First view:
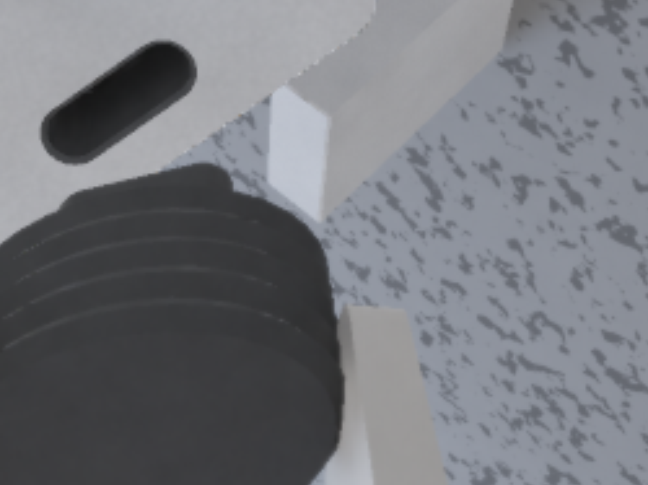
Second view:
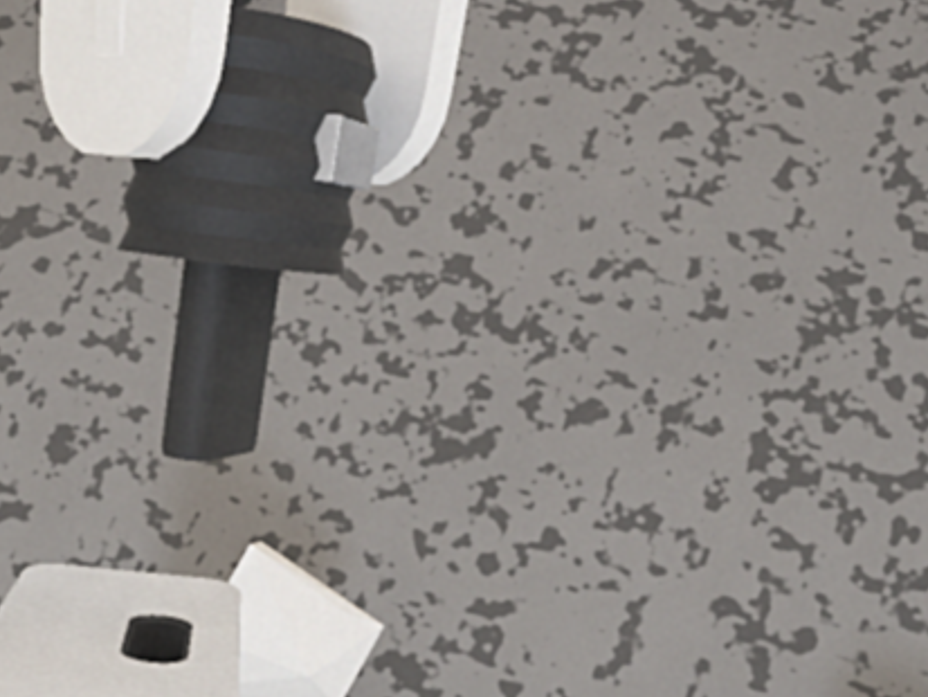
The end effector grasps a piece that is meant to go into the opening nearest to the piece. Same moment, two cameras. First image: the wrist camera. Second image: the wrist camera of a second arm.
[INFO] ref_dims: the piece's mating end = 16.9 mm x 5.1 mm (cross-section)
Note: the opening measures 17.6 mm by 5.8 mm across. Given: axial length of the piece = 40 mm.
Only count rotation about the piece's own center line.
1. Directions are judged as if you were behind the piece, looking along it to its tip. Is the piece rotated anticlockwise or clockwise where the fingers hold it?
anticlockwise
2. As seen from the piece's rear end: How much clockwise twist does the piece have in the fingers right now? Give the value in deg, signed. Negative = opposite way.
-18
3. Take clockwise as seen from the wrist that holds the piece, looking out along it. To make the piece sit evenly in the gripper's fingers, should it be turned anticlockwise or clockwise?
clockwise
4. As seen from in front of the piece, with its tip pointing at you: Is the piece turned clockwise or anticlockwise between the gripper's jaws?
clockwise
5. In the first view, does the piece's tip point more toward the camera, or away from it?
away
